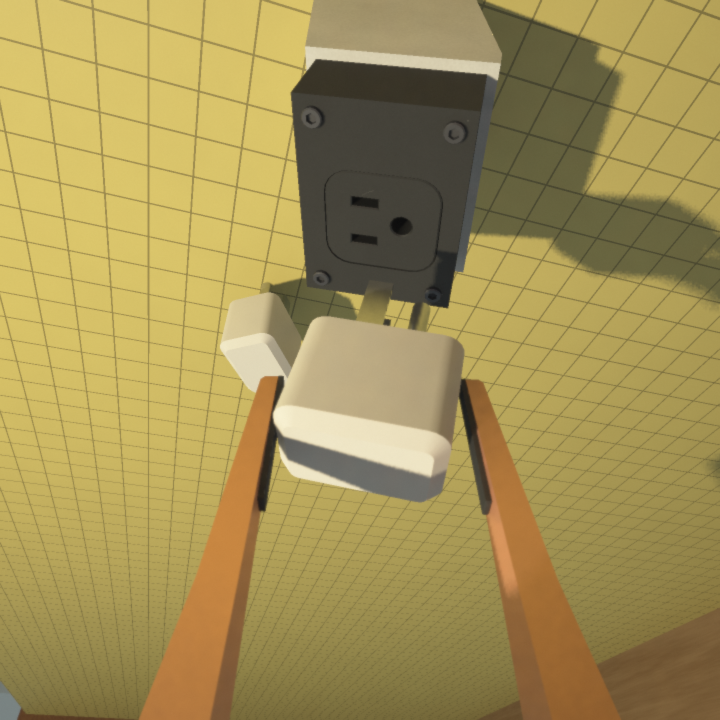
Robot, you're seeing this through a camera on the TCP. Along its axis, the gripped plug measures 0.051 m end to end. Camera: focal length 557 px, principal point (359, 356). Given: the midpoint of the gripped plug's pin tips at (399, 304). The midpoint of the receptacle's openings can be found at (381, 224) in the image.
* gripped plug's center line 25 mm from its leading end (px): (381, 373)
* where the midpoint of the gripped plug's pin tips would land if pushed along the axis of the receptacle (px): (415, 244)

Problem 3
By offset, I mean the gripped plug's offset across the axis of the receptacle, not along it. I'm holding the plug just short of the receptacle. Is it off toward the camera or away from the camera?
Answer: It's off away from the camera.

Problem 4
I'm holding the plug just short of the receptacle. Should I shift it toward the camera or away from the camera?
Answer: I should shift it toward the camera.
